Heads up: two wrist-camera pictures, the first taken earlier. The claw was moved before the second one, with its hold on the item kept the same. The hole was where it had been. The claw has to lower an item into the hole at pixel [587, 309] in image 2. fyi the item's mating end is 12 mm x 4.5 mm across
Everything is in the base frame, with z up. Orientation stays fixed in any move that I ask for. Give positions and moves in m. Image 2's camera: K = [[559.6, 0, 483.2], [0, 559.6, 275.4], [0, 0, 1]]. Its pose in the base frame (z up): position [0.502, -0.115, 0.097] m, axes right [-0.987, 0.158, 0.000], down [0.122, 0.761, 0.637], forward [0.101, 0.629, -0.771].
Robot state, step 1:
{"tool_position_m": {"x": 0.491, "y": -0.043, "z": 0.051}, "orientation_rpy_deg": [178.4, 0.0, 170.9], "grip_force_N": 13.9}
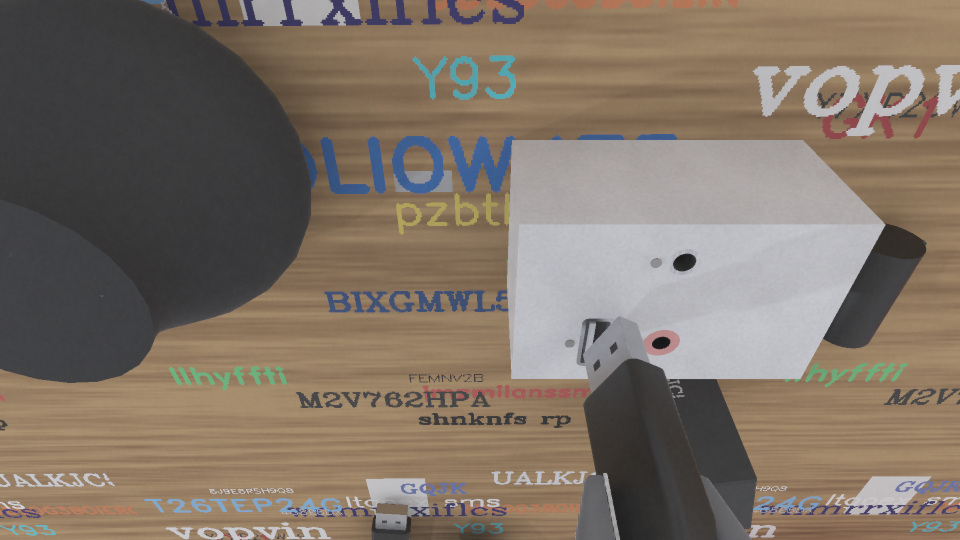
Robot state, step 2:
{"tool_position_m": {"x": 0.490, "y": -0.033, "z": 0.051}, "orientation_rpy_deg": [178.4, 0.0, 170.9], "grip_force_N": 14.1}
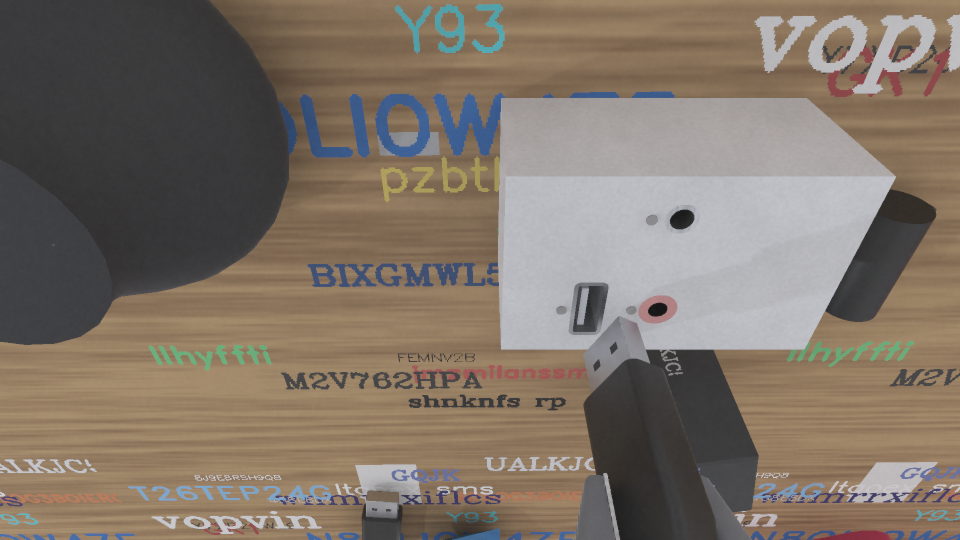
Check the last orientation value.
[178.4, 0.0, 170.9]
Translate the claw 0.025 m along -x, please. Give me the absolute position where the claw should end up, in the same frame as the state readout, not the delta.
{"x": 0.465, "y": -0.033, "z": 0.051}
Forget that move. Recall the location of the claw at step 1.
{"x": 0.491, "y": -0.043, "z": 0.051}
